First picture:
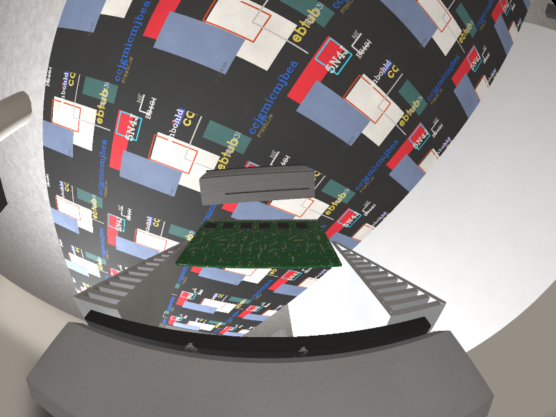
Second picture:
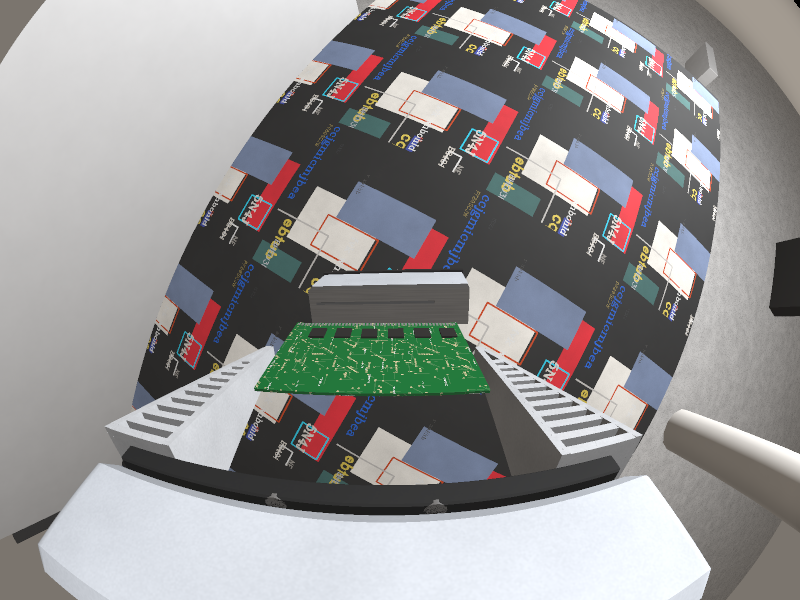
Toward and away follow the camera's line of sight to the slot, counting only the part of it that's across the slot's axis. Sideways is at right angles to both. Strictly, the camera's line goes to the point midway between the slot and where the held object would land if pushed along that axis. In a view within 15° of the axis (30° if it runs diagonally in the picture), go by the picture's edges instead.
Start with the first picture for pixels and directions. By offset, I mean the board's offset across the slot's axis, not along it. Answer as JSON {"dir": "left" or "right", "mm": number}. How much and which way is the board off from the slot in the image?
{"dir": "left", "mm": 12}
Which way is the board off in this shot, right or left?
It's off to the left.
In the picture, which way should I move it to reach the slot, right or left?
right
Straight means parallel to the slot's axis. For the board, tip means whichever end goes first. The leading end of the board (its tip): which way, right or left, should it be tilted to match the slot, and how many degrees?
Left, 5°
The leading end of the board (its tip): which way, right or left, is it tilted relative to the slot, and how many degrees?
Right, 5°
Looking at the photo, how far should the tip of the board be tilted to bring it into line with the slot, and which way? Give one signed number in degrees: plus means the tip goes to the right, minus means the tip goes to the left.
-5°
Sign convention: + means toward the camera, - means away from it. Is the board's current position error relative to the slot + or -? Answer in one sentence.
The error is -.
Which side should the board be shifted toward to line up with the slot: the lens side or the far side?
the lens side
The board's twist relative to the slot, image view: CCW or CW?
CW
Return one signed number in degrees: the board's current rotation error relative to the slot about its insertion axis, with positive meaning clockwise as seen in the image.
2
